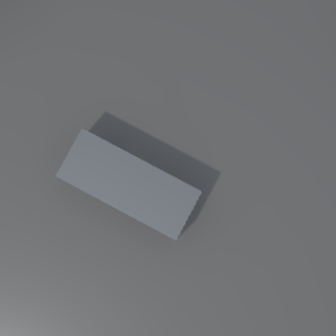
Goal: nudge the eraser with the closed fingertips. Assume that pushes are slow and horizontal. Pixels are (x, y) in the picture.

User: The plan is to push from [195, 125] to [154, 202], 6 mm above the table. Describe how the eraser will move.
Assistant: It slides, and turns clockwise by about 35° (seen from above).
